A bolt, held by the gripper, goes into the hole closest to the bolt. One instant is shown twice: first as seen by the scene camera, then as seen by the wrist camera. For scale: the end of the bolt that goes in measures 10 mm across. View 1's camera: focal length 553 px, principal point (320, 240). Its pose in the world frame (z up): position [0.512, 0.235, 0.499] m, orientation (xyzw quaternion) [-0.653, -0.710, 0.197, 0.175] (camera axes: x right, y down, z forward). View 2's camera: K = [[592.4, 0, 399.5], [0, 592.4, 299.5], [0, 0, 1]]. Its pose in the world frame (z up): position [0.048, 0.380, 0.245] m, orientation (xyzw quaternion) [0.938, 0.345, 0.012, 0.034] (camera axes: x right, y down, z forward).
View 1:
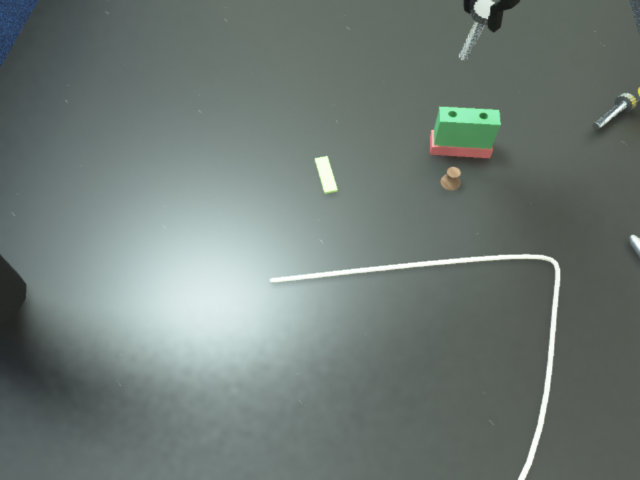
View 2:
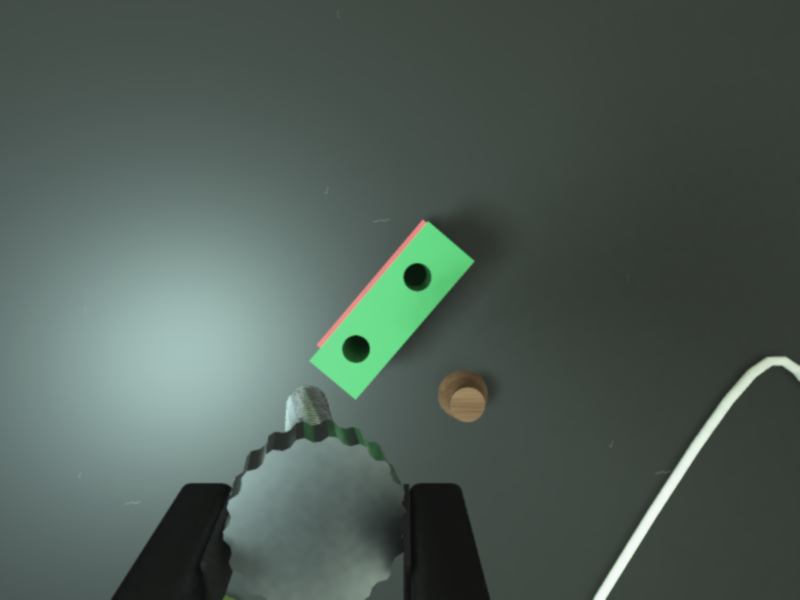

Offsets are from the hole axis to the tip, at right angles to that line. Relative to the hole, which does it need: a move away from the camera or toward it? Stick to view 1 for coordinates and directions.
toward
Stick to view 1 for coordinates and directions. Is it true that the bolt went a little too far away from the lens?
Yes
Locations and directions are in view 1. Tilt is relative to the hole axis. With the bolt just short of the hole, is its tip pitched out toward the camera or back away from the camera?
Back away from the camera
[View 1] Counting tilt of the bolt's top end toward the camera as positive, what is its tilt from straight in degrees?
6°
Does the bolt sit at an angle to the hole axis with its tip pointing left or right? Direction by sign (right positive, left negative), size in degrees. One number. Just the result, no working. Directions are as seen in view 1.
-8
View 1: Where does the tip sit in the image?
(463, 56)
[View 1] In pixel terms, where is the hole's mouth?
(452, 114)
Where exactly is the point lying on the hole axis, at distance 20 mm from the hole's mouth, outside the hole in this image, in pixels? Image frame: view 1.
(456, 101)
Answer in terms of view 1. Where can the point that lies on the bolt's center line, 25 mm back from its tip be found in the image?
(471, 39)
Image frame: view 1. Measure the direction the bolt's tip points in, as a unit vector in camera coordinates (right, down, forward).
[-0.09, 0.38, 0.92]
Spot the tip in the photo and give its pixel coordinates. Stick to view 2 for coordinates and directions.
(307, 405)
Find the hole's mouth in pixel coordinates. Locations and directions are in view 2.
(356, 349)
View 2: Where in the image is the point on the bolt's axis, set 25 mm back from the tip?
(310, 437)
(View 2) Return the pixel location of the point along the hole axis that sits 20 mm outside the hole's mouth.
(351, 358)
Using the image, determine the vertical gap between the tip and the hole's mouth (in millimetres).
78.6
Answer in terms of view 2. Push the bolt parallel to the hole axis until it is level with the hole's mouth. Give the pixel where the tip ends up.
(340, 352)
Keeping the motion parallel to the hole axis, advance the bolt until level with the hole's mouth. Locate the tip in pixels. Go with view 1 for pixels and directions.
(448, 111)
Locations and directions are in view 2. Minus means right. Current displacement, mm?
5.6 mm
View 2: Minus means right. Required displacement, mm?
-5.6 mm
